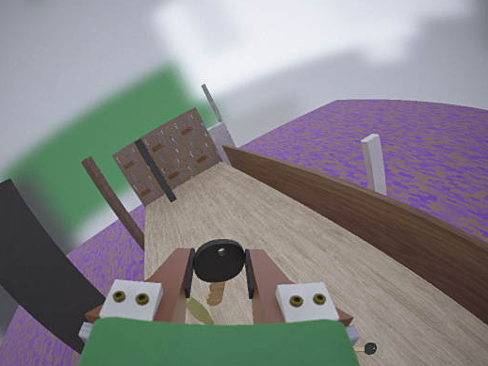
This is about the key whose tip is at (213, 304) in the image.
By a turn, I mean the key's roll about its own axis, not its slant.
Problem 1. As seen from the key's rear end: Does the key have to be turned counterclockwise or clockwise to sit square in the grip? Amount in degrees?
14 degrees clockwise
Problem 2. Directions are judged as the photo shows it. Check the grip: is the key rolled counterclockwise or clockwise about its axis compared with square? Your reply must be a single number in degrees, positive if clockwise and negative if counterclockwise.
-14
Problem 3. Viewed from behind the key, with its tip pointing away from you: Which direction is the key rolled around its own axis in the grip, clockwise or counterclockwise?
Counterclockwise
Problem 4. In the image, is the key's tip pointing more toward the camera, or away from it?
Away
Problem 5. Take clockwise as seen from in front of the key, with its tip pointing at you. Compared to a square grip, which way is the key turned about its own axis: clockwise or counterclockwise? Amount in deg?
14 degrees clockwise
